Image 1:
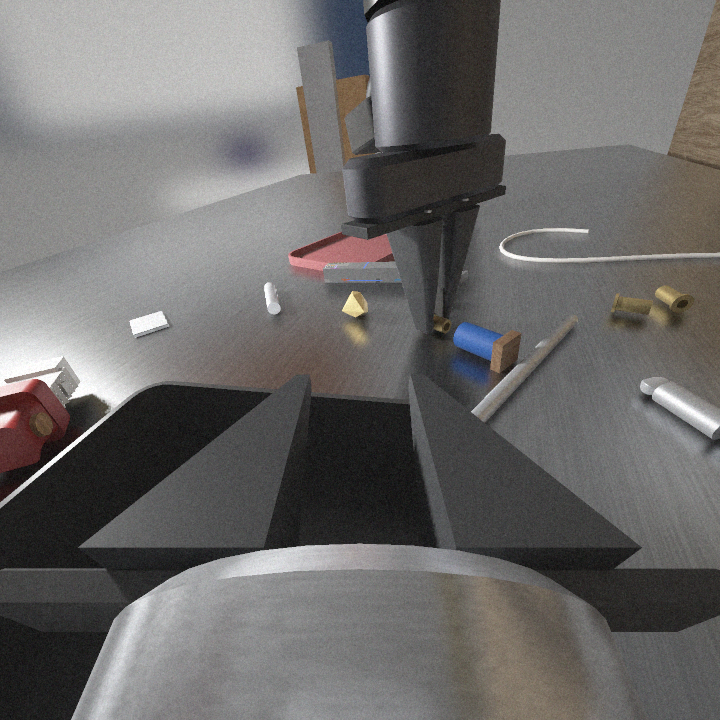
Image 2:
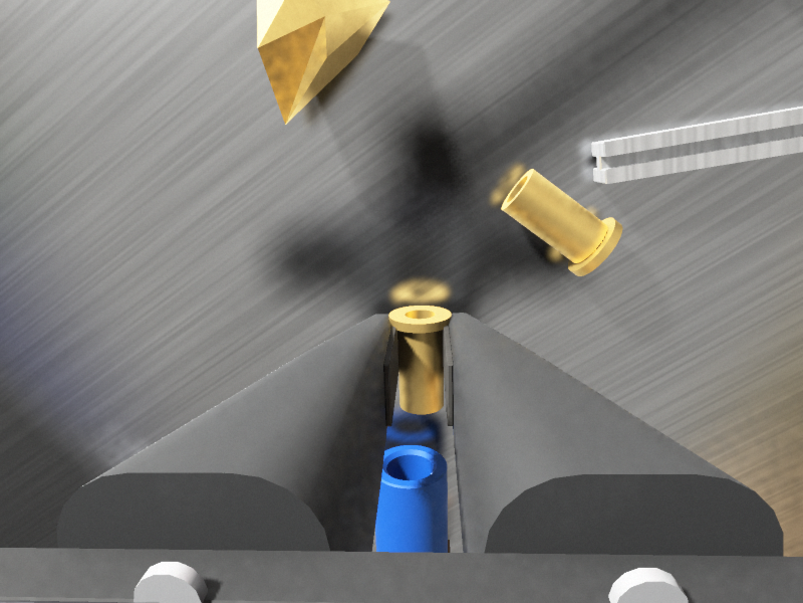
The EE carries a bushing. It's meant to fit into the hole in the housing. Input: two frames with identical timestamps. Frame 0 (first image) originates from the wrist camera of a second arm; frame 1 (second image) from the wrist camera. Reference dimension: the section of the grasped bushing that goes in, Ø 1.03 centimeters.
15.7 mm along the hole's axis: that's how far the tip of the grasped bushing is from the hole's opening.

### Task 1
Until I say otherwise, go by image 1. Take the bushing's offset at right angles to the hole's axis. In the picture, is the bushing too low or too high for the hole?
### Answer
It's too high in the picture.
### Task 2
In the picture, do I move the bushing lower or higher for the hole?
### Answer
Move it lower in the picture.
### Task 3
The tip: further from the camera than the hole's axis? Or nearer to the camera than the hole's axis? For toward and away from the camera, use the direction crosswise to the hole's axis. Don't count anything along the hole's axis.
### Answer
further
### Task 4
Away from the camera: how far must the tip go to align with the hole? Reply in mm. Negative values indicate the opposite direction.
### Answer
-3
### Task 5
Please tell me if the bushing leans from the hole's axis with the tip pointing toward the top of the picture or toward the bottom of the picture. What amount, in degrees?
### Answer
0°
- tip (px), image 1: [446, 326]
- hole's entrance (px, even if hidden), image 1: [461, 334]
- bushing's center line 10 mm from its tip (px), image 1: [436, 322]
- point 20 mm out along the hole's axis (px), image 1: [439, 325]
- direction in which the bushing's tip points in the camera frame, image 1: [0.62, 0.37, -0.69]
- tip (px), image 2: [421, 403]
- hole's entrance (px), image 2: [409, 464]
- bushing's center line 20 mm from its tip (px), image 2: [420, 323]
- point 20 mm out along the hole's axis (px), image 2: [407, 388]
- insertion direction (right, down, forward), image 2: [0.03, 0.96, 0.28]
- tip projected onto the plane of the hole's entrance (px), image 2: [422, 462]
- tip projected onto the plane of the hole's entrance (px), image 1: [464, 333]
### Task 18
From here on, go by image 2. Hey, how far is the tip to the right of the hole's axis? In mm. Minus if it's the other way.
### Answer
+3
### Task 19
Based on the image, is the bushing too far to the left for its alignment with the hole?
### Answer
No
